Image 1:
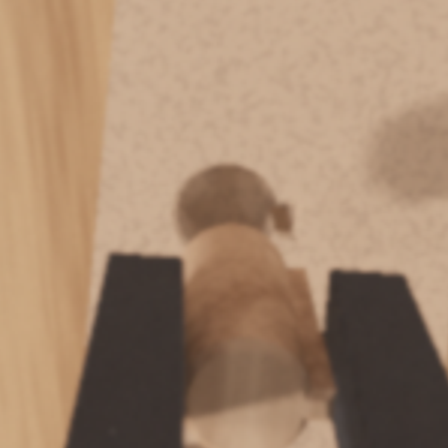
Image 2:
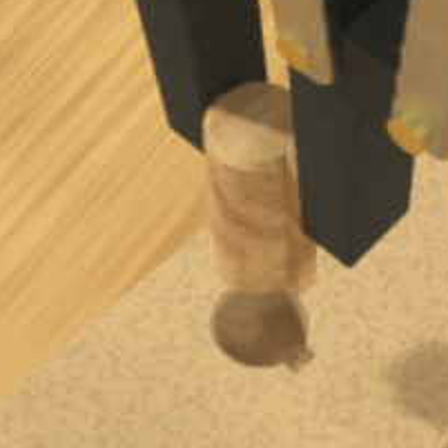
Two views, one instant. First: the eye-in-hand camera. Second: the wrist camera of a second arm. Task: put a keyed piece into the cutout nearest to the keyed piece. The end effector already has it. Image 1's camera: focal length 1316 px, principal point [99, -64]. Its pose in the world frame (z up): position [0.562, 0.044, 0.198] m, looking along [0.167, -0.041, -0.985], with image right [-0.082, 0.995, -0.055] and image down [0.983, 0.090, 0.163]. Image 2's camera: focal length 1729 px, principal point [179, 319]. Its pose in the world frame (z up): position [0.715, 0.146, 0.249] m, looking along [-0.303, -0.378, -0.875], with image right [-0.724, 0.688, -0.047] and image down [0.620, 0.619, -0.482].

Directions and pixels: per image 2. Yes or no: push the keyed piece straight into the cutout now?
Yes. It's lined up and straight, so slide it straight in.
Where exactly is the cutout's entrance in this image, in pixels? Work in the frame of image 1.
[228, 214]
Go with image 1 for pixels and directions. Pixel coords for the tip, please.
[231, 273]
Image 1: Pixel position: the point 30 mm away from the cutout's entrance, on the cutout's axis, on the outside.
[238, 309]
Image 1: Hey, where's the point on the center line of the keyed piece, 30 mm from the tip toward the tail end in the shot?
[245, 395]
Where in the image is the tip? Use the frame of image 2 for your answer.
[259, 254]
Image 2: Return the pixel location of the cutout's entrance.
[262, 323]
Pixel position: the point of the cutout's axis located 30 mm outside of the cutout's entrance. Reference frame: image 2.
[261, 215]
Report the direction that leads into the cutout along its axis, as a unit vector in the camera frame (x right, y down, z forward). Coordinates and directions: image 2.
[0.05, 0.48, 0.87]
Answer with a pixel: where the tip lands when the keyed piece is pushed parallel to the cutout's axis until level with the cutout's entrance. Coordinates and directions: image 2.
[260, 322]
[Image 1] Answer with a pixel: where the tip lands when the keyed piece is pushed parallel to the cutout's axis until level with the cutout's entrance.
[225, 214]
